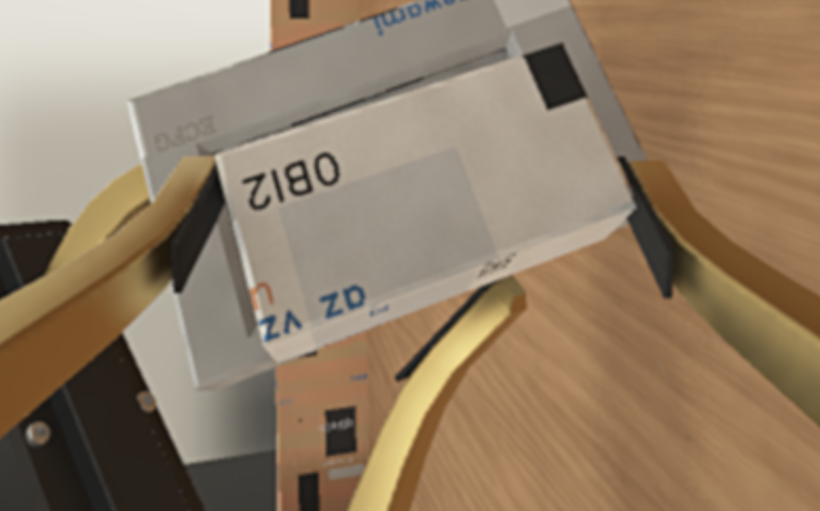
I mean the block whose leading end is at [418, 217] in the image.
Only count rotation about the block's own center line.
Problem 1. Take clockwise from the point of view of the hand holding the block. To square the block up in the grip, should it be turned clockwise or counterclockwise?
clockwise

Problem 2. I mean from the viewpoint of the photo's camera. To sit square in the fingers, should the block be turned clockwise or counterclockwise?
clockwise

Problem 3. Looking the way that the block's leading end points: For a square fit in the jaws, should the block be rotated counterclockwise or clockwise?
clockwise
